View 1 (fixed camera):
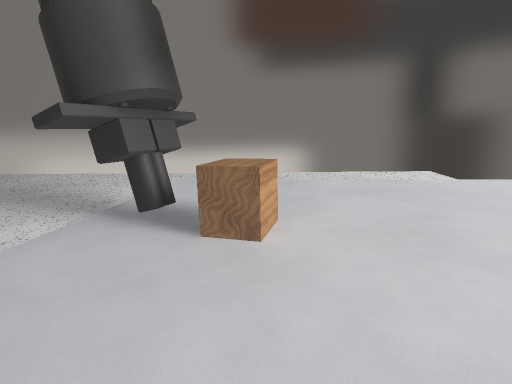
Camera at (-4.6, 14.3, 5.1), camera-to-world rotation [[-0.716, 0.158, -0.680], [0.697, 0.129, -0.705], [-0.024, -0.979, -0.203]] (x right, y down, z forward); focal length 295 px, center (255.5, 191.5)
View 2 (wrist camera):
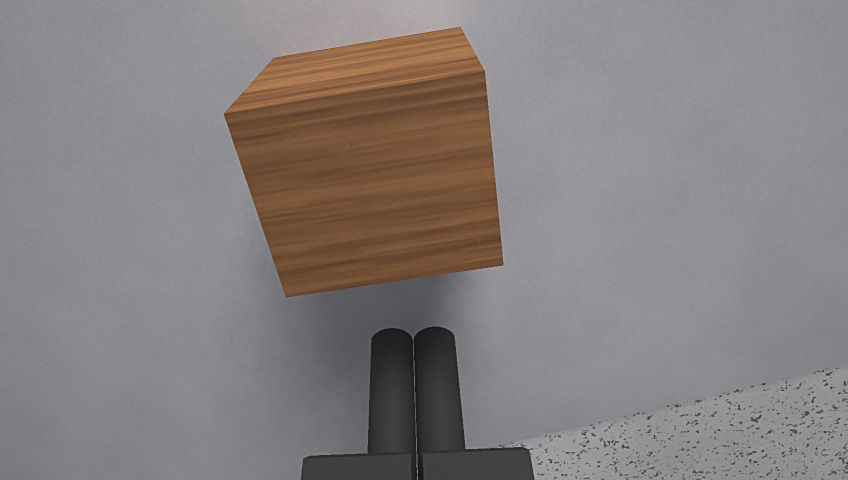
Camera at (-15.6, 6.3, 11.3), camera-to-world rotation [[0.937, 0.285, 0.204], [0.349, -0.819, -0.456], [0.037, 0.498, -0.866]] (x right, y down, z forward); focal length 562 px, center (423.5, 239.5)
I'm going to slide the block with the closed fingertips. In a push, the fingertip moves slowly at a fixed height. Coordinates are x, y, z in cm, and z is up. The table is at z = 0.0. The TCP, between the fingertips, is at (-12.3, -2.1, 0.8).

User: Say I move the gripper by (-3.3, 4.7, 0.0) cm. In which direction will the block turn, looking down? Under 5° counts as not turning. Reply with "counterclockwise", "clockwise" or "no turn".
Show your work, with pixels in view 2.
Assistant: The push goes from (413, 347) to (336, 128).
In view 2, it goes mostly up.
The center of mass is at (379, 152). Projected to the push's height, it's at (380, 134).
The push's line passes left of the center of mass.
Pushing up, left of the center of mass, turns it clockwise.
Answer: clockwise
